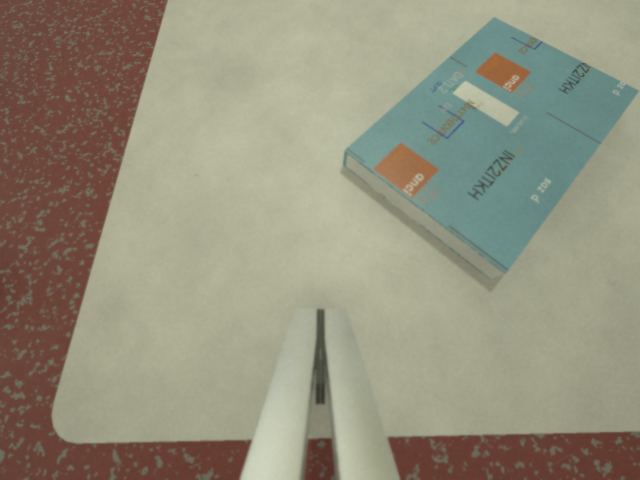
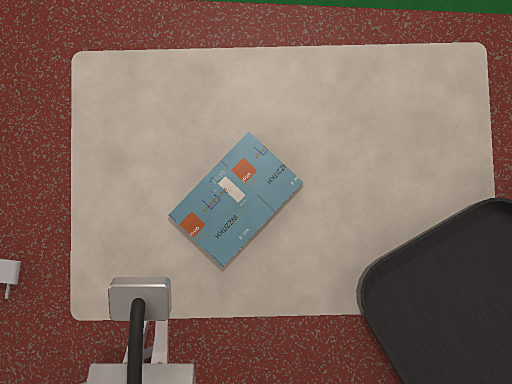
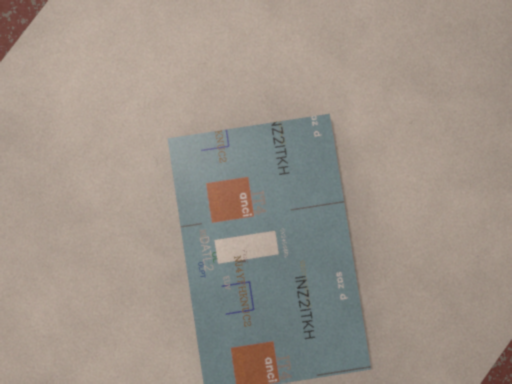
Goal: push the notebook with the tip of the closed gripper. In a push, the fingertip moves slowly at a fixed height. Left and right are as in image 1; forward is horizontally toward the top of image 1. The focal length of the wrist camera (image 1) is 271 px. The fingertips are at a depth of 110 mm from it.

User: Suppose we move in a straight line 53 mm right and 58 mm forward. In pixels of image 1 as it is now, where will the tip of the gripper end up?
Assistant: (432, 193)

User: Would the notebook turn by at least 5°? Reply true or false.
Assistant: false

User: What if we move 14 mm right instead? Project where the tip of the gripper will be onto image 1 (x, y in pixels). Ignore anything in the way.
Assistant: (354, 318)
